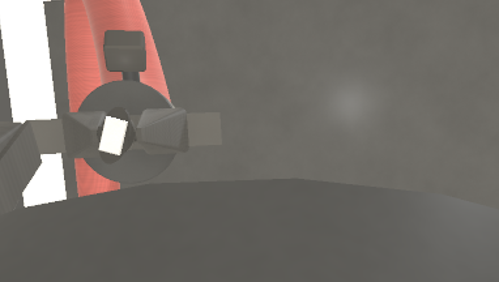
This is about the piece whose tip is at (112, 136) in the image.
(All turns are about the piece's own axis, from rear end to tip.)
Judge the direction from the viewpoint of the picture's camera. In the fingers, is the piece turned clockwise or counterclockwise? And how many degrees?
clockwise, 18°
